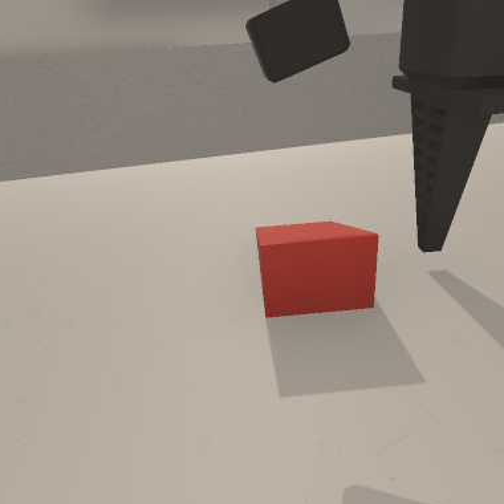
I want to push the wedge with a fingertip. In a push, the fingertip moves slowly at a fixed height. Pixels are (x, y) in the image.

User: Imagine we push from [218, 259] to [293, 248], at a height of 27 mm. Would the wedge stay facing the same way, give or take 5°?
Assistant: No.
